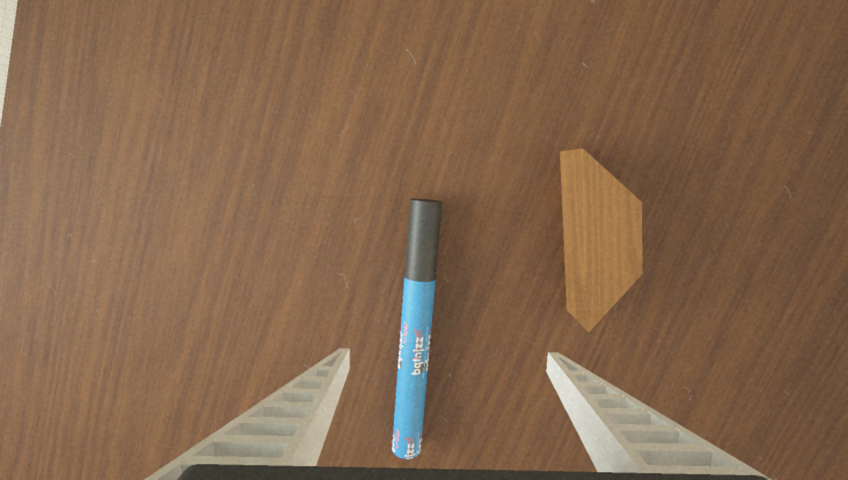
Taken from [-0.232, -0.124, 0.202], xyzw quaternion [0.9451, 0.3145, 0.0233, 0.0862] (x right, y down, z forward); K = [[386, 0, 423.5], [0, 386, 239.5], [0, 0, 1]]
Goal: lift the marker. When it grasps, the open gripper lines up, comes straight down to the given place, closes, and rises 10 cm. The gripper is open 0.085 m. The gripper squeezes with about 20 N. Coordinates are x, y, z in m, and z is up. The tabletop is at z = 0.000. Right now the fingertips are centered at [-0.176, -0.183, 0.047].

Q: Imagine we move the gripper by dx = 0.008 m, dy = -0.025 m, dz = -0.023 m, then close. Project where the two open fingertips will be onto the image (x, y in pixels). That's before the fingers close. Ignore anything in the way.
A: [342, 382] and [512, 385]

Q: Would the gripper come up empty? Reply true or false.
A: true
